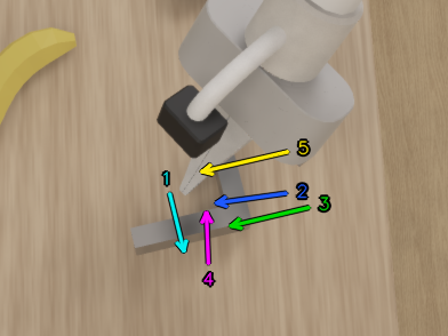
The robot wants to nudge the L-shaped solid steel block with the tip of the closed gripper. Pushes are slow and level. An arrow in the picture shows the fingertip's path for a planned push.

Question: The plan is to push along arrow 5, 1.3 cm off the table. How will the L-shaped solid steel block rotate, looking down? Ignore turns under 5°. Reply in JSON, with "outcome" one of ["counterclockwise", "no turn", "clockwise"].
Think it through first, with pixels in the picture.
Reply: The push goes from [287, 151] to [202, 171].
In the picture, it goes mostly left.
The center of mass is at [205, 204].
The push's line passes above the center of mass.
Pushing left, above the center of mass, turns it counterclockwise.
Answer: {"outcome": "counterclockwise"}
